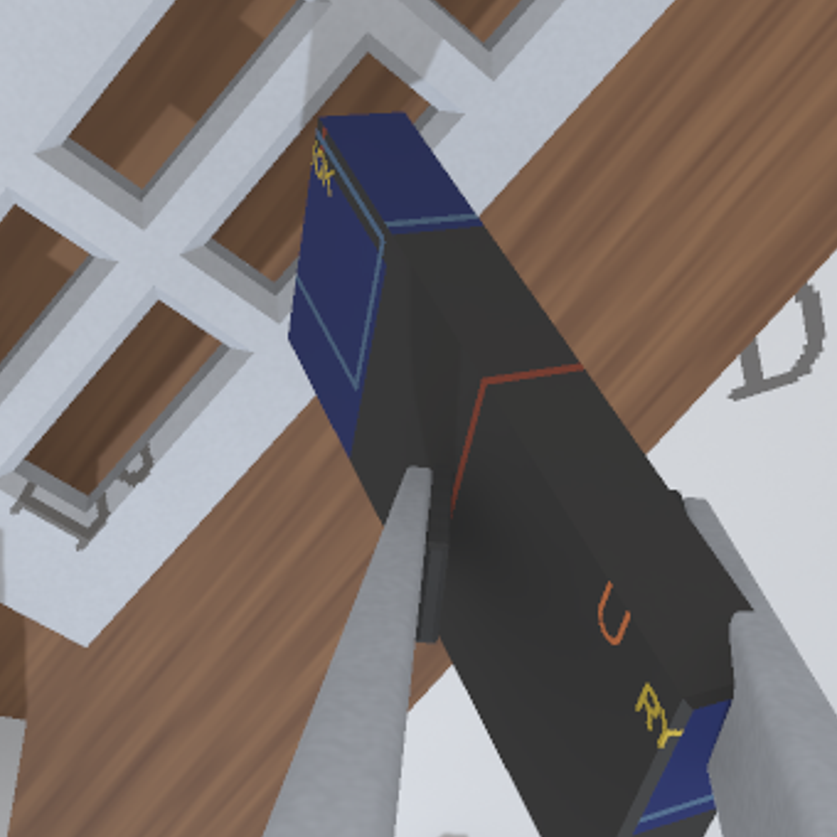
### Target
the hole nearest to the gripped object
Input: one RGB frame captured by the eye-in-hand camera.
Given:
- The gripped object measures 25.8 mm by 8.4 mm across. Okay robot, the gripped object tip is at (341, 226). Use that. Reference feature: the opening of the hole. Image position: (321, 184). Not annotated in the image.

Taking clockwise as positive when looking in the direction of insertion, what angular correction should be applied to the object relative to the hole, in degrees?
35°
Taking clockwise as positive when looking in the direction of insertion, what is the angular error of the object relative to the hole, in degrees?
-35°
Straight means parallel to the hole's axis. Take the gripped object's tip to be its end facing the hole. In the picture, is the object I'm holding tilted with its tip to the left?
Yes
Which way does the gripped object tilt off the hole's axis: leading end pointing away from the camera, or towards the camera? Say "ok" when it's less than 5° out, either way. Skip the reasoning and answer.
towards
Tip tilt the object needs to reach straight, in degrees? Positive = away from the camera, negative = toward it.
+17°
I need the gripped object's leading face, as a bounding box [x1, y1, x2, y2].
[292, 114, 394, 329]
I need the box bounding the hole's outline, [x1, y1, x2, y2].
[203, 56, 441, 303]
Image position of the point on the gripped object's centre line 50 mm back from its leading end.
(574, 620)
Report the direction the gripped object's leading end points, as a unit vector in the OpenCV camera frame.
[-0.42, -0.66, 0.63]
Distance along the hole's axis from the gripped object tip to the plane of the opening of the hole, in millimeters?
12.4 mm
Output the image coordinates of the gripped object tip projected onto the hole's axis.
(329, 231)
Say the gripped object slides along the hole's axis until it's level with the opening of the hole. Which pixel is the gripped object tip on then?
(331, 180)
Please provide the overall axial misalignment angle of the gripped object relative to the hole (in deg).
22°
